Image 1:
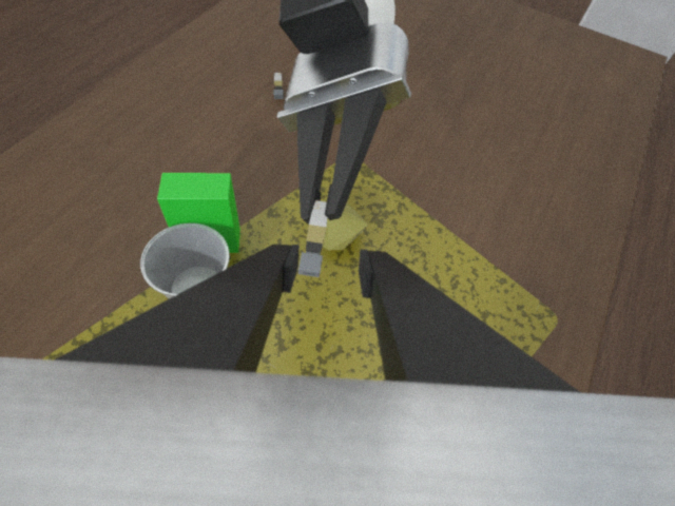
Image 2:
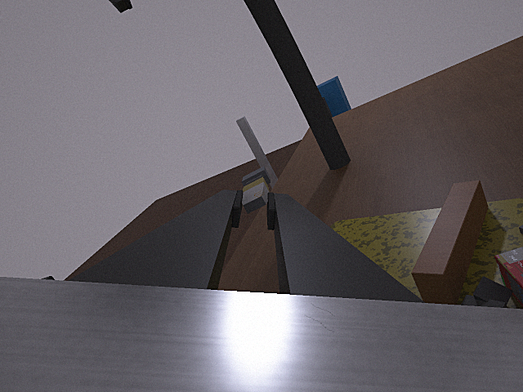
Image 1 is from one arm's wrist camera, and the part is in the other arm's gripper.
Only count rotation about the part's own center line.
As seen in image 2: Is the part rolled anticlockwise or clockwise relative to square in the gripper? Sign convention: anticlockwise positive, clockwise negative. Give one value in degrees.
+32
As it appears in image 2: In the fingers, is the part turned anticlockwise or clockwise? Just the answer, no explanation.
anticlockwise
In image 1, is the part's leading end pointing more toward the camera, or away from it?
toward
